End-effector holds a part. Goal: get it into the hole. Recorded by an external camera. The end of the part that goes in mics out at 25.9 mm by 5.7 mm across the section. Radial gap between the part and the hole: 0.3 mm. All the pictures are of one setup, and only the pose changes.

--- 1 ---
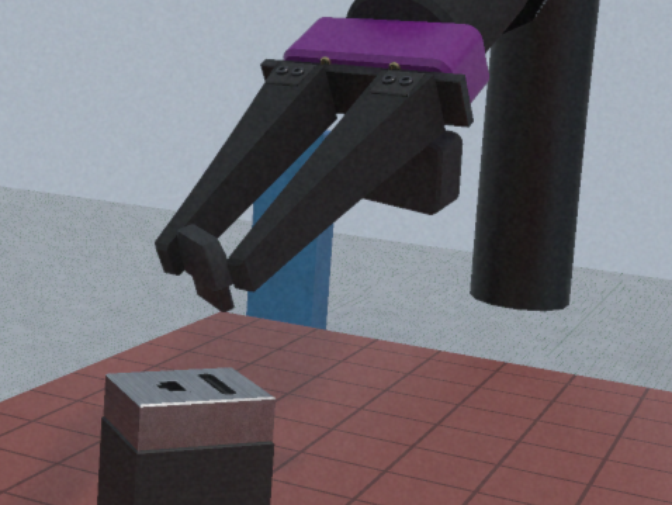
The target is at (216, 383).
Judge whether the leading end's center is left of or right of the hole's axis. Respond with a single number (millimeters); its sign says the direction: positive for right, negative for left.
-2.4
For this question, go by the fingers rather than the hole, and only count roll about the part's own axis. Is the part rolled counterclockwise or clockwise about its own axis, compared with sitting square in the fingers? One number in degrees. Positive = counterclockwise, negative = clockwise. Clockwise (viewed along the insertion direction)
-28.1
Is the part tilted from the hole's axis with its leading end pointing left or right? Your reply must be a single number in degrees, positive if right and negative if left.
17.7
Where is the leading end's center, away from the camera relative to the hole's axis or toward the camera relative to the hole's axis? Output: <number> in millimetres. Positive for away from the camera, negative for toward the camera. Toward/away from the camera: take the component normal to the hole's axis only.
3.9
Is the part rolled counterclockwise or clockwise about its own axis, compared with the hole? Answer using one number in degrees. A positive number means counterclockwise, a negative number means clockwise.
0.7
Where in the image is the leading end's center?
(215, 300)
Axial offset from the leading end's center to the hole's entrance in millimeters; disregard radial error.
30.8 mm

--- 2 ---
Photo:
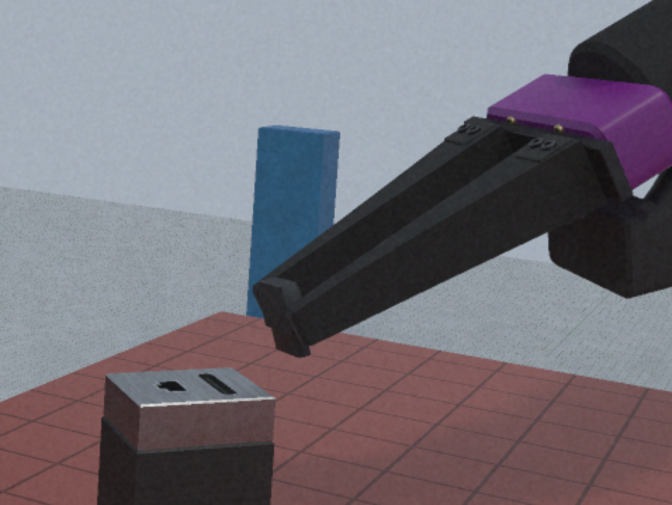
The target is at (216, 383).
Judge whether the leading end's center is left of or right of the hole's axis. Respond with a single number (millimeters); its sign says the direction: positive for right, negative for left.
28.0
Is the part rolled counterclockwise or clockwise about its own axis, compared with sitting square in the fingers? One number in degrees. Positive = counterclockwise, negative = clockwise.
1.0
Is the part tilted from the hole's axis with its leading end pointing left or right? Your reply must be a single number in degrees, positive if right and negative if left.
16.8
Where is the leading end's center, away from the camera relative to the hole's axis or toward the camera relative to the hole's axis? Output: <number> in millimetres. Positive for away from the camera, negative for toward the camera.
11.8
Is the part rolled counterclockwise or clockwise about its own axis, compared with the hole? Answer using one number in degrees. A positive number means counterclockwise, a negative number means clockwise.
-4.5
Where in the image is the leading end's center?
(293, 351)
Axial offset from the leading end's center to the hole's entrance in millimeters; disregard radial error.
11.5 mm

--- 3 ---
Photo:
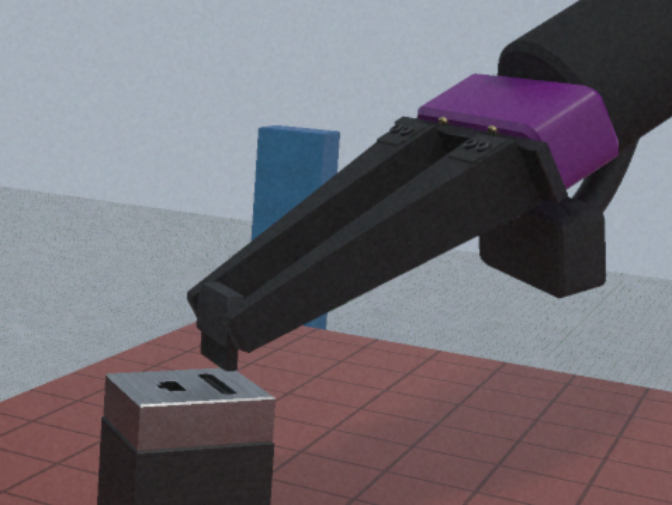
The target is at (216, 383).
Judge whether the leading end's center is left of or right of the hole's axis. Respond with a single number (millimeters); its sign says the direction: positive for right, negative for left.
0.0
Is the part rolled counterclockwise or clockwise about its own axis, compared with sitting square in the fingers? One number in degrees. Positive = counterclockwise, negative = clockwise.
0.0
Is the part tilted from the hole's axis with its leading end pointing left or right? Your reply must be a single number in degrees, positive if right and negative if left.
0.0
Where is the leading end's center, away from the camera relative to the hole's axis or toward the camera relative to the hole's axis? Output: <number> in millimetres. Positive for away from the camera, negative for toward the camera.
0.0
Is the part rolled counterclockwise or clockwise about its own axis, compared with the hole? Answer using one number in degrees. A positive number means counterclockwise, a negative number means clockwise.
0.0
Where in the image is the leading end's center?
(218, 361)
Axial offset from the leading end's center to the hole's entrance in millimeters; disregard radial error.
8.6 mm

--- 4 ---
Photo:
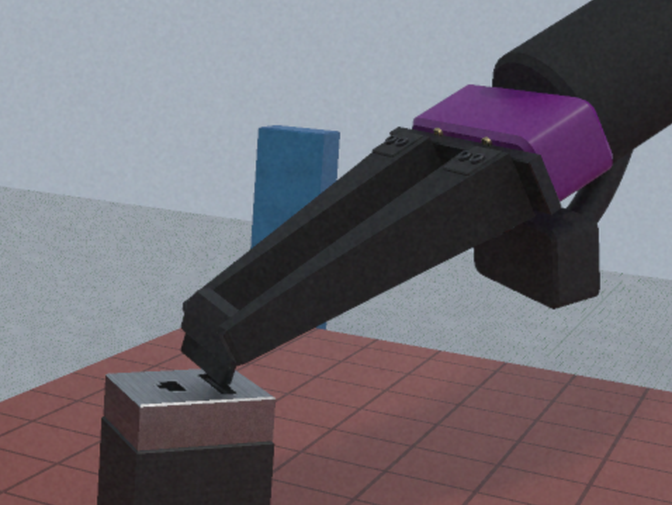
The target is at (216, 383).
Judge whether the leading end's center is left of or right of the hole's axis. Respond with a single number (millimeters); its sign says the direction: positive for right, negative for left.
-4.8
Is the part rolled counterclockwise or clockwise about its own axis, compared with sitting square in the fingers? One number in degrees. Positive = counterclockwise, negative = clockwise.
23.6
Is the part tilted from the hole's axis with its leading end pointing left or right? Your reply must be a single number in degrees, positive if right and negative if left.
-11.5
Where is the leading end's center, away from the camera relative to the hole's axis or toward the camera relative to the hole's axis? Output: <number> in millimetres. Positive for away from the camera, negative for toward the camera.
6.5
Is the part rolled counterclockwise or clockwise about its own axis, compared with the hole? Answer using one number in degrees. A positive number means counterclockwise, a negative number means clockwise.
22.9
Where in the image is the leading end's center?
(205, 366)
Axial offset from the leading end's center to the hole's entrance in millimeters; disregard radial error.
4.5 mm

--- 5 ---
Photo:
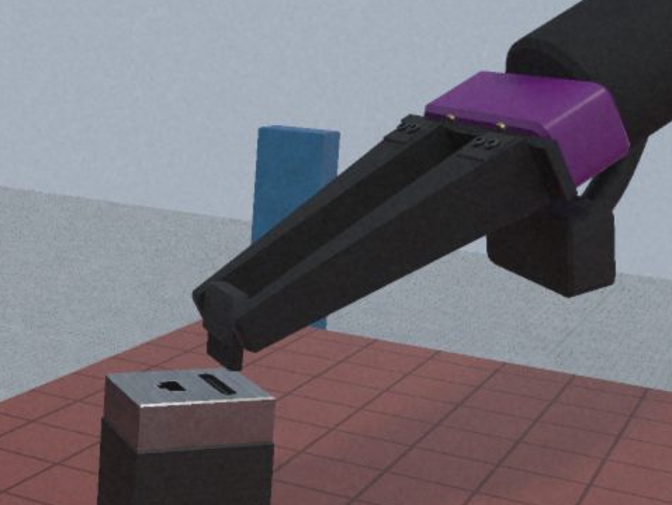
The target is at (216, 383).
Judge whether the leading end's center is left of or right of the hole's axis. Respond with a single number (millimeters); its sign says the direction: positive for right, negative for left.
2.1
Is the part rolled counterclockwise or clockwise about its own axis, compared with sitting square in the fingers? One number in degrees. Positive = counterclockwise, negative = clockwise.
-2.2
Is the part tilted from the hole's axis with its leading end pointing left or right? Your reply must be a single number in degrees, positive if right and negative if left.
0.0
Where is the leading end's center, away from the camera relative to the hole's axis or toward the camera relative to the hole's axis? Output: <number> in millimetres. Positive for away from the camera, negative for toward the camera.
-5.0
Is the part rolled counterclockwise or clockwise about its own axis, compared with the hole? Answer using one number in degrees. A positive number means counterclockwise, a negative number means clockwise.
-2.2
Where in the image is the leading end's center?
(223, 361)
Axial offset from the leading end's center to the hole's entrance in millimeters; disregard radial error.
10.1 mm

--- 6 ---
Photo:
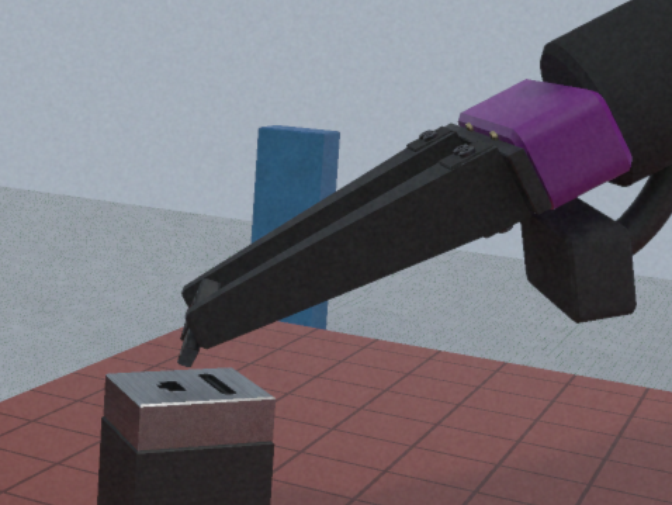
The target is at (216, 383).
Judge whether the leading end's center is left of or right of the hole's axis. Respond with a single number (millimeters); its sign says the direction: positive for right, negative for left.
-11.5
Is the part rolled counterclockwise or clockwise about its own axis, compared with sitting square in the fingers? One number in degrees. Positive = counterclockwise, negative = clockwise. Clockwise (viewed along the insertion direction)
-4.4
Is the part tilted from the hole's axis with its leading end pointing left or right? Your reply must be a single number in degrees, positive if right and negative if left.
-12.2
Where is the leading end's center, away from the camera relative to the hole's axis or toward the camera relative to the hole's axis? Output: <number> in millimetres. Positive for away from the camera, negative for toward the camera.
-4.8
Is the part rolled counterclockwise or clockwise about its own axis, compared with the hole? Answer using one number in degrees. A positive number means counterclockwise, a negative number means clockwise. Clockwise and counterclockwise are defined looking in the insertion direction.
-19.5
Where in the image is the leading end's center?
(187, 357)
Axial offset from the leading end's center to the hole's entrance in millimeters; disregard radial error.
10.5 mm

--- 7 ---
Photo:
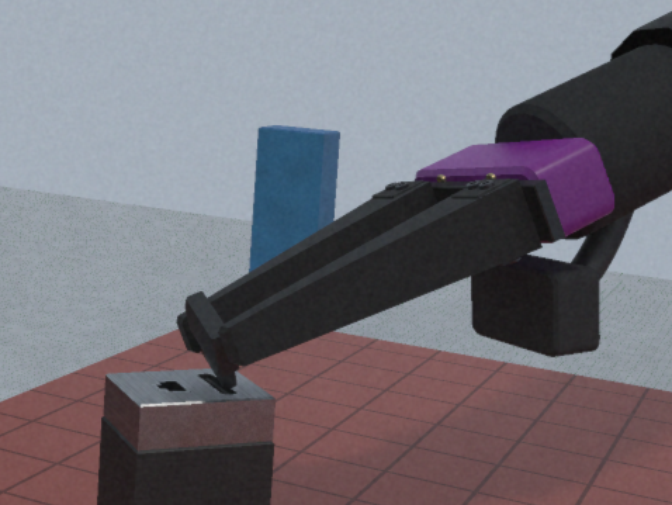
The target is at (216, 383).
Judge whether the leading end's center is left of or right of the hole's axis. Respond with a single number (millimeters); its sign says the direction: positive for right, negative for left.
-0.1
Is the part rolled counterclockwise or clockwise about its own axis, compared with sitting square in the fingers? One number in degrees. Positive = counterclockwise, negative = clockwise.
-10.9
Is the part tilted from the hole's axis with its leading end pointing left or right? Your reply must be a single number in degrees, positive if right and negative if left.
10.6
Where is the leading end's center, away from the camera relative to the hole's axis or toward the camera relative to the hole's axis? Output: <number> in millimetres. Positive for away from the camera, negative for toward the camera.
0.1
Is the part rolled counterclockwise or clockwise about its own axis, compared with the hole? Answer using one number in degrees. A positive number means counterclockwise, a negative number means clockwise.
0.0
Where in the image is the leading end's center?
(217, 365)
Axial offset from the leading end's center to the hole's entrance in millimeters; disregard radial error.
7.2 mm

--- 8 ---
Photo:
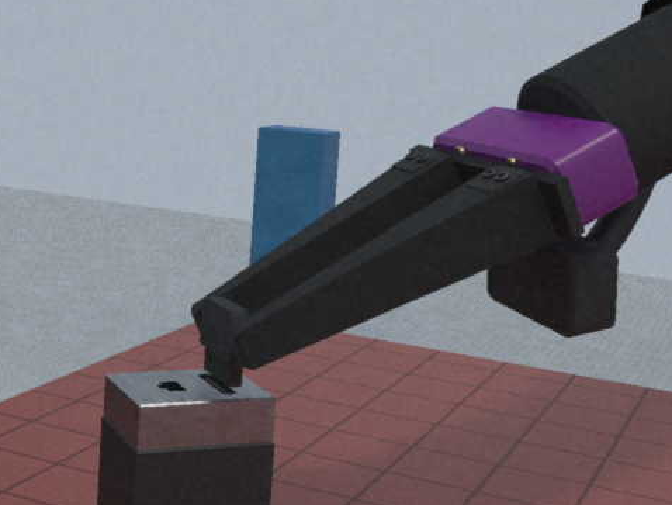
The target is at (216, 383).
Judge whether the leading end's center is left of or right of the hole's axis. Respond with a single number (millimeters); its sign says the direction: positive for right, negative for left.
1.9
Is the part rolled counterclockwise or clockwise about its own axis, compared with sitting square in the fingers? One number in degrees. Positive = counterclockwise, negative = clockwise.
0.0
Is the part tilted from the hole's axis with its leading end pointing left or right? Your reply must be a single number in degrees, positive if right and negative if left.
0.4
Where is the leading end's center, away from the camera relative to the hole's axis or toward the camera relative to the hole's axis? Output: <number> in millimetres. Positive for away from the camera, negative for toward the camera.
-8.8
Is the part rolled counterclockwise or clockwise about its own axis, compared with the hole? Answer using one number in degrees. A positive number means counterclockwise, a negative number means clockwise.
0.0
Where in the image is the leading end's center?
(222, 377)
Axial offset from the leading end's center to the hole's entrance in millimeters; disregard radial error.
5.2 mm
